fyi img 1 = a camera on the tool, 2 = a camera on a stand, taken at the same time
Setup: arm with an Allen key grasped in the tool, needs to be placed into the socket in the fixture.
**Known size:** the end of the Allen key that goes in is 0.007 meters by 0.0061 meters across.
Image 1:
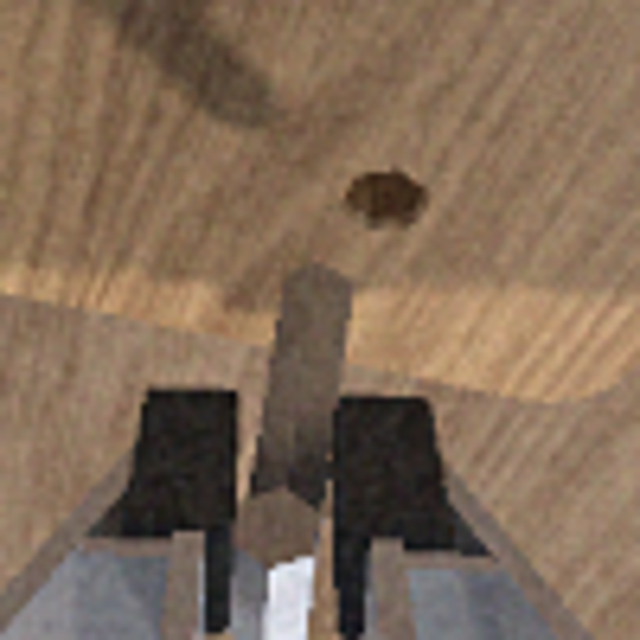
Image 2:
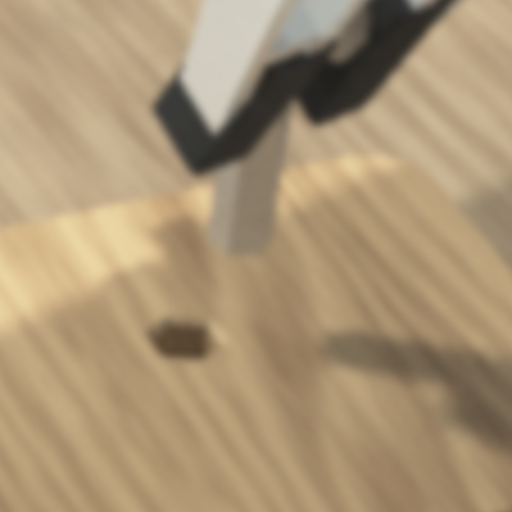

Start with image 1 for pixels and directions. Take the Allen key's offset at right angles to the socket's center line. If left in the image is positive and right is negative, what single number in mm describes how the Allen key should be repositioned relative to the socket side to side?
-5.5 mm

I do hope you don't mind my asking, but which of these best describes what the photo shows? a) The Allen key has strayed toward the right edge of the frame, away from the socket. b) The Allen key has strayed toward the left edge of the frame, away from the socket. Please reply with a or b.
b
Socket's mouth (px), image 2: [186, 337]
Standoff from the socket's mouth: 10.7 mm
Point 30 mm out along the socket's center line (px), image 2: [194, 97]
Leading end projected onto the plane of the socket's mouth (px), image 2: [235, 325]
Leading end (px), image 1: [319, 284]

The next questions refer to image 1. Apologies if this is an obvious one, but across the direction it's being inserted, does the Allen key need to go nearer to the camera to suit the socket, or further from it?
further

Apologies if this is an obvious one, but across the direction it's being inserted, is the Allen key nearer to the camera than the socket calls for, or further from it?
nearer

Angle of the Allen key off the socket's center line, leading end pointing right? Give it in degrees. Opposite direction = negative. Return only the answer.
5

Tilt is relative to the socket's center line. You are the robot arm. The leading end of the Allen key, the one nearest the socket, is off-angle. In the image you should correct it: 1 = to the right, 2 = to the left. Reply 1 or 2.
2
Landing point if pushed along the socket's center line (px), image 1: [323, 188]

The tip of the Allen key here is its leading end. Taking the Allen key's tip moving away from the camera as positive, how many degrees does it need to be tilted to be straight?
-2°
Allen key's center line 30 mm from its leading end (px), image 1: [272, 587]
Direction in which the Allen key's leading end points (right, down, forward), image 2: [-0.09, 0.84, 0.53]
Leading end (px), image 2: [238, 242]
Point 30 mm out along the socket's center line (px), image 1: [379, 489]
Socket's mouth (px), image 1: [384, 200]
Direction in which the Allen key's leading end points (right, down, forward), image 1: [0.16, -0.83, 0.53]

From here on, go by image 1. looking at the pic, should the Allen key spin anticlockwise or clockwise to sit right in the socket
clockwise

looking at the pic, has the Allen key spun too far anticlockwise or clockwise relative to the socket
anticlockwise
